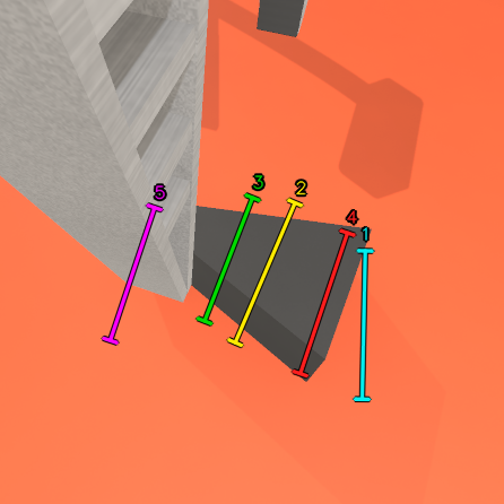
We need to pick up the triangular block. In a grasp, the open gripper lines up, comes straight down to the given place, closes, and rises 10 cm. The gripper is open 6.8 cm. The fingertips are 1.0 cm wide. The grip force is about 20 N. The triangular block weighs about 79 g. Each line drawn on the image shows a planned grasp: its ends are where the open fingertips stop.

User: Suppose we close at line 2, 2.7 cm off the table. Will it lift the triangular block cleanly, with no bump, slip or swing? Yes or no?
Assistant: Yes
